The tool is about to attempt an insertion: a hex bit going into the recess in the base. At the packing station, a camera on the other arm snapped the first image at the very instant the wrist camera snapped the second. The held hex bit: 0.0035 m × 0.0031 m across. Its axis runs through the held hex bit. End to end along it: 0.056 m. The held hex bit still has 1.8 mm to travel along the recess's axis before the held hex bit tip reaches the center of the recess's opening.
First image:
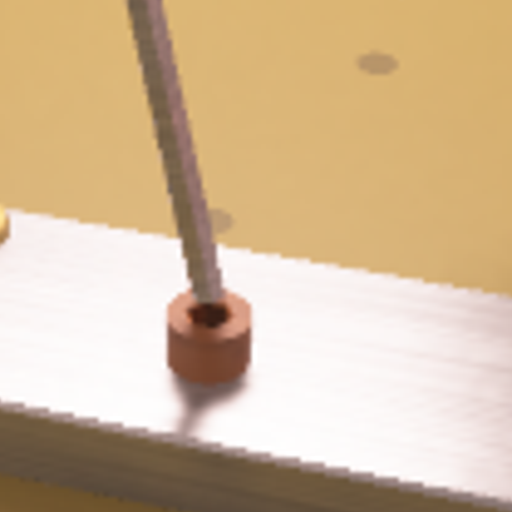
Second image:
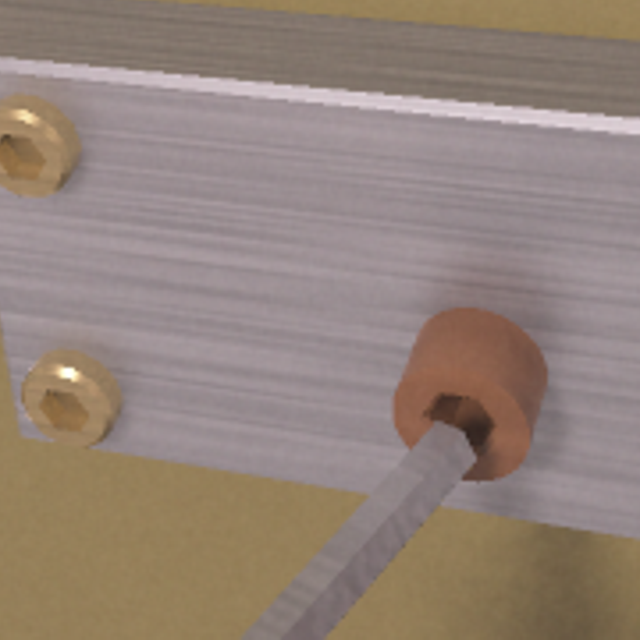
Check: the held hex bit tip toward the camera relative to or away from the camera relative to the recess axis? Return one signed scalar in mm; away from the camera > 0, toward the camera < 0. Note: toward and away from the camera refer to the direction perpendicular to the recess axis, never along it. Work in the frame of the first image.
0
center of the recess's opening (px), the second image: [460, 424]
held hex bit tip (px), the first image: [209, 297]
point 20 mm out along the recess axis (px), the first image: [214, 134]
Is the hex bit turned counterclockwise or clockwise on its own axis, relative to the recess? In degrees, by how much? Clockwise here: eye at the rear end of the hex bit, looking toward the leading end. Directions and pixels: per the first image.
clockwise, 2.6°
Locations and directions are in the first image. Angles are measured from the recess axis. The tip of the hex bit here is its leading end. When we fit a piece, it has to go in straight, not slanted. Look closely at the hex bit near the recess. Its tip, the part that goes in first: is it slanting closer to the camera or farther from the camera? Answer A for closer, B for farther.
A
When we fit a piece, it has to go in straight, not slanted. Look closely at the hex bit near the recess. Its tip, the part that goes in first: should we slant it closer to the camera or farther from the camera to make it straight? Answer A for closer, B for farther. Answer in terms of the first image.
B
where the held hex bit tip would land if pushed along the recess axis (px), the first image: [208, 312]
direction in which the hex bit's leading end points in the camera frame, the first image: [0.22, 0.90, 0.37]
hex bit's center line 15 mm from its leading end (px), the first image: [177, 153]
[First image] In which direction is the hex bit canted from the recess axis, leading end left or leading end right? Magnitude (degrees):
right, 12.8°
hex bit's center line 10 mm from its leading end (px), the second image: [361, 549]
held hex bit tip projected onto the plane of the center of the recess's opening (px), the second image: [459, 424]
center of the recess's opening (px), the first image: [209, 313]
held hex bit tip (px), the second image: [451, 446]
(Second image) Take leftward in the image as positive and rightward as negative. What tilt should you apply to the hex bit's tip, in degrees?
16.3°
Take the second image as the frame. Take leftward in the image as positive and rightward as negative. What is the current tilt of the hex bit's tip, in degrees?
-16.3°
